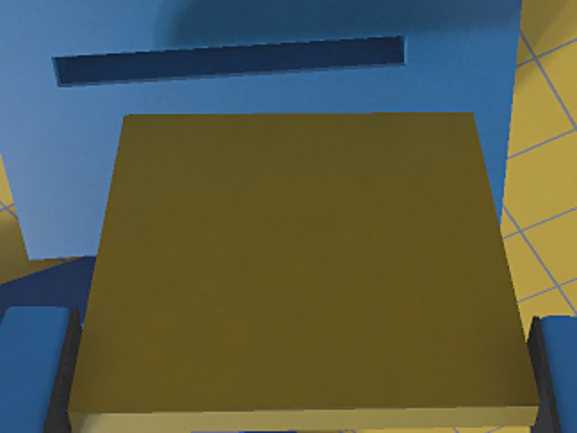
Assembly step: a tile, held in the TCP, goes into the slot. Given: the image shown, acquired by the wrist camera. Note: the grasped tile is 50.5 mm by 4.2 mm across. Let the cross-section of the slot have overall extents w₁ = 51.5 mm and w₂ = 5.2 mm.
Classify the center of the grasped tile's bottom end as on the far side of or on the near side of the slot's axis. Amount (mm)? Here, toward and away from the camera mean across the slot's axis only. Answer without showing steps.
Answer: 6.0 mm to the far side

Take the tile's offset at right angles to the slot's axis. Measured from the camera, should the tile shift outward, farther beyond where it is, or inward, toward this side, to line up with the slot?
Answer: Inward

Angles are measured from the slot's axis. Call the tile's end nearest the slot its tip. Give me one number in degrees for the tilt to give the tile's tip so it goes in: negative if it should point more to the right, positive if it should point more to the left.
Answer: +2°

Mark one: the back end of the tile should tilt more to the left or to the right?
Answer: right

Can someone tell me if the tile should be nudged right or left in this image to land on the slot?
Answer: It should be nudged left.

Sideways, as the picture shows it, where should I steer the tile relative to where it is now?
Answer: Further left

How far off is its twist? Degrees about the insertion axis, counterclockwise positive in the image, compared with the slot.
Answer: -3

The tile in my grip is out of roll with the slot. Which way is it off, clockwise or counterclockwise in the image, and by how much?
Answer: Clockwise, by 3°.

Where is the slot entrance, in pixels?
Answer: (232, 61)

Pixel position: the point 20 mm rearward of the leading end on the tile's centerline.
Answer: (301, 234)

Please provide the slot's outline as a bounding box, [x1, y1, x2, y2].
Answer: [54, 37, 405, 85]

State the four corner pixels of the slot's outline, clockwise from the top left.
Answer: (54, 58), (405, 37), (404, 64), (60, 85)

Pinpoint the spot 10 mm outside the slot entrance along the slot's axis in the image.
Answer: (231, 108)

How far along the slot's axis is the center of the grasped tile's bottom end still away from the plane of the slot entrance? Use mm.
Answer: 7.0 mm

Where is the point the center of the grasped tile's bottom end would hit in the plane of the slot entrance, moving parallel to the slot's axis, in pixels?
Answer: (297, 90)

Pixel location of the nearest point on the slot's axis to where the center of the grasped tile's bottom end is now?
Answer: (231, 93)
